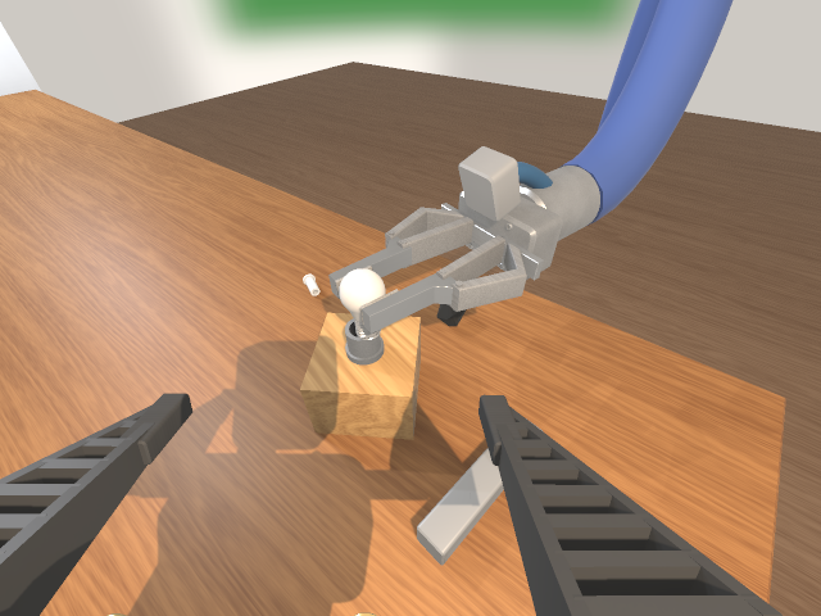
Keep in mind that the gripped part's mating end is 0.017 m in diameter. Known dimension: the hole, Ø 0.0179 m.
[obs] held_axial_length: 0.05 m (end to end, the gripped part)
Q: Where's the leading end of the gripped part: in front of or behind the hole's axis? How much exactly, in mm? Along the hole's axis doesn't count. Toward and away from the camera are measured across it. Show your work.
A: Leading end at [368, 332], hole at [362, 327]
Gap along the axis ≈ 1.3 mm
Pushed straight in, it lands at [368, 333]
Its miss has a component of 6.4 px toward the viewer
Scale that way ≈ 1.03 px/mm
Offset = 6.4 / 1.03 = 6.2 mm
Final answer: In front, 6.2 mm
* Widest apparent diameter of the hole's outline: 26 px
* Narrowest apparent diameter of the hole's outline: 18 px
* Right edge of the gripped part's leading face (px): [379, 330]
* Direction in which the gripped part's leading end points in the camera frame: [0.04, 0.75, 0.66]
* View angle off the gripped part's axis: 46 degrees
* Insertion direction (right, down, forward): [0.02, 0.74, 0.68]
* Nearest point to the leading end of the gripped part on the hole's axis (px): [361, 326]
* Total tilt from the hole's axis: 2 degrees
